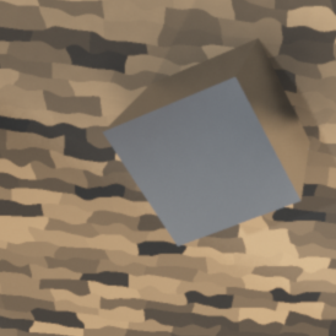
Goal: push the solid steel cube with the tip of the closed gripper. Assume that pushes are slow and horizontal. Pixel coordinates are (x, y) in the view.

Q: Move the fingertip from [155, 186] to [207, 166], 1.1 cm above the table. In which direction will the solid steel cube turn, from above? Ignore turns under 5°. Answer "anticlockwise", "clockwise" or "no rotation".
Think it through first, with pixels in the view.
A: In the view, it goes mostly right.
The center of mass is at [219, 137]. Projected to the push's height, it's at [228, 121].
The push's line passes below the center of mass.
Pushing right, below the center of mass, turns it counterclockwise.
Answer: anticlockwise
